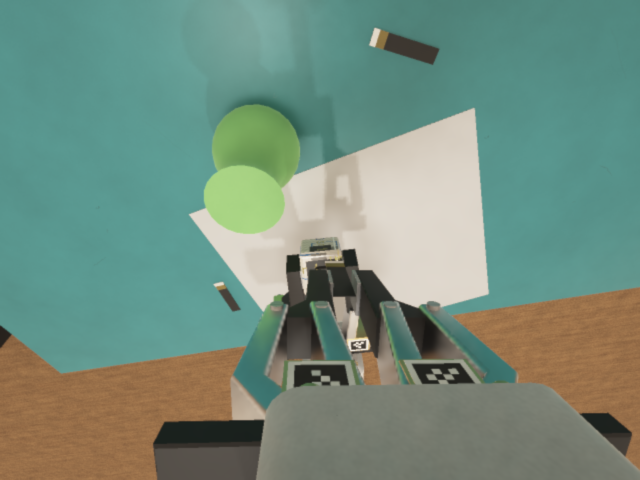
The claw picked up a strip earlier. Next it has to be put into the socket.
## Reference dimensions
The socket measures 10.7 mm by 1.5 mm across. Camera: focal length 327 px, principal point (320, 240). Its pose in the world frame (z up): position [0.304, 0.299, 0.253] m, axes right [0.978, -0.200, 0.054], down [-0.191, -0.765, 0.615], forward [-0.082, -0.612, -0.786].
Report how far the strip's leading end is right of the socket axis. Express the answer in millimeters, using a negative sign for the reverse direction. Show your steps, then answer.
Tip at (334, 261), socket at (324, 267)
Gap along the axis ≈ 2.6 mm
Pushed straight in, it lands at (333, 259)
Its miss has a component of 9.8 px right
Scale that way ≈ 1.72 px/mm
Offset = 9.8 / 1.72 = 5.7 mm
Final answer: 5.7
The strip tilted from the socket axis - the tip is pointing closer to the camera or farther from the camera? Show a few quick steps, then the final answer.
If it were straight, the strip would be seen about 24° from end-on
It's seen about 19° from end-on
Its rear end leans 24 - 19 = 5° closer to the camera, so its tip points farther from the camera
Final answer: farther
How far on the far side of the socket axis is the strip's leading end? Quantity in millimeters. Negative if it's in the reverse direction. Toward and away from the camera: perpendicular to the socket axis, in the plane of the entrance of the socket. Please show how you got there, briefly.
Tip at (334, 261), socket at (324, 267)
Gap along the axis ≈ 2.6 mm
Pushed straight in, it lands at (333, 259)
Its miss has a component of 6.3 px closer to the camera
Scale that way ≈ 1.57 px/mm
Offset = 6.3 / 1.57 = 4.0 mm
Final answer: -4.0
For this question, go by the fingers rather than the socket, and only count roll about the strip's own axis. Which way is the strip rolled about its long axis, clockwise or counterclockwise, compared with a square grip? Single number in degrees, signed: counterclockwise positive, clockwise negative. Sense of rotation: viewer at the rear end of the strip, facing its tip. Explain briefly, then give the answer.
Across its tip, its midline runs from (325, 261) to (342, 261)
Square in the fingers, that would run from (325, 261) to (342, 261)
So it's rolled about 0°
Final answer: 0
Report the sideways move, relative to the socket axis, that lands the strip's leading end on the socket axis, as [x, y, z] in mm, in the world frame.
[-6.1, -3.3, 1.2]
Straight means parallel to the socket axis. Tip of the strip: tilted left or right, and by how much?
Left by 2°
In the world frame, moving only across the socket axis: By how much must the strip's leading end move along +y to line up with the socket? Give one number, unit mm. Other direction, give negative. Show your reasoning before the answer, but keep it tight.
Move right ≈ -5.7 mm, along [1.00, -0.10, 0.00]
Move farther from the camera ≈ 4.1 mm, along [-0.09, -0.95, 0.30]
y: -5.7 × -0.1 + 4.1 × -0.95 = -3.3 mm
Final answer: -3.3
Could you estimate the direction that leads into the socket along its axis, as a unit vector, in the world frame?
[-0.03, -0.30, -0.95]
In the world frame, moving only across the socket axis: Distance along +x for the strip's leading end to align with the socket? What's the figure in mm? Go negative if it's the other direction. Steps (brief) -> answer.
Move right ≈ -5.7 mm, along [1.00, -0.10, 0.00]
Move farther from the camera ≈ 4.1 mm, along [-0.09, -0.95, 0.30]
x: -5.7 × 1.0 + 4.1 × -0.09 = -6.1 mm
Final answer: -6.1
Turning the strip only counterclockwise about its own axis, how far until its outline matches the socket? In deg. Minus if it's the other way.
7
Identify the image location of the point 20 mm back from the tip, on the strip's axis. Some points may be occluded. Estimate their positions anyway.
(337, 273)
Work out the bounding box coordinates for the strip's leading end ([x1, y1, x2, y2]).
[325, 260, 342, 262]
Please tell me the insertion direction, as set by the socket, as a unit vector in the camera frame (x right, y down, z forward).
[-0.02, -0.35, 0.94]
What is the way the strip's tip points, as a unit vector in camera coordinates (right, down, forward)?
[-0.05, -0.25, 0.97]
